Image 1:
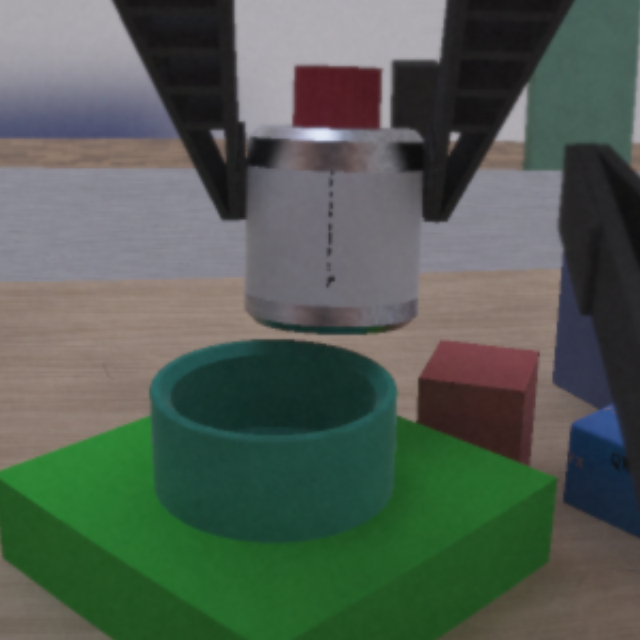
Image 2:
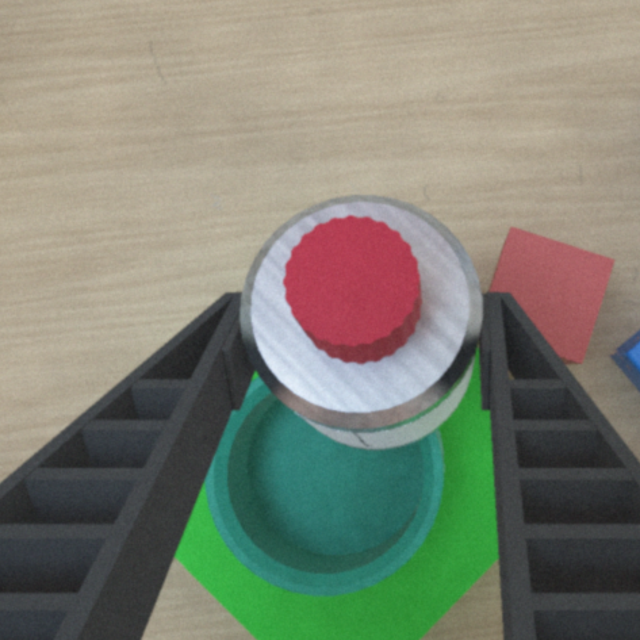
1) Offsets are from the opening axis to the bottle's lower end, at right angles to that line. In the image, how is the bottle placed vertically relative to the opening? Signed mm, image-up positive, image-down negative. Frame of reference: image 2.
+22.5 mm
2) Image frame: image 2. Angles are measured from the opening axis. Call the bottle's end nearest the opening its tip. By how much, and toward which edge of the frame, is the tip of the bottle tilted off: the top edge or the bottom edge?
10.6° toward the bottom edge
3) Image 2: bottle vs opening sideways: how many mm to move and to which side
10.9 mm, left
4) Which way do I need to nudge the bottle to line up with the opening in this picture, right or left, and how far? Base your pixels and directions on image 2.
Left, 10.9 mm
